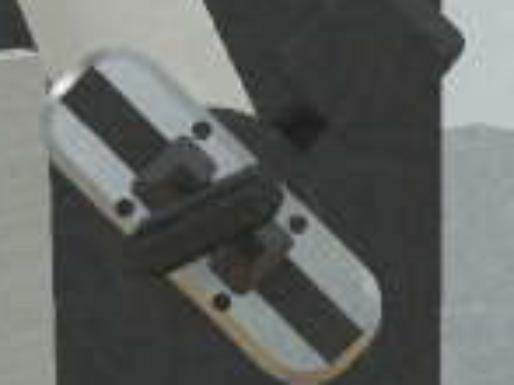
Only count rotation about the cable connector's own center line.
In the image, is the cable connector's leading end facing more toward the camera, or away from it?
Toward

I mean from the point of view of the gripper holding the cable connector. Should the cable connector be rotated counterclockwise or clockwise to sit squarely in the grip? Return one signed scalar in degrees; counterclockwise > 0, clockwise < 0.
-18

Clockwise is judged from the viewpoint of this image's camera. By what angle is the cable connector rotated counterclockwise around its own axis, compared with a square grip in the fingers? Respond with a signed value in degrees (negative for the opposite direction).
-18

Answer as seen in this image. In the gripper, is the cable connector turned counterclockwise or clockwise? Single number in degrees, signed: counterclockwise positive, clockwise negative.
-18
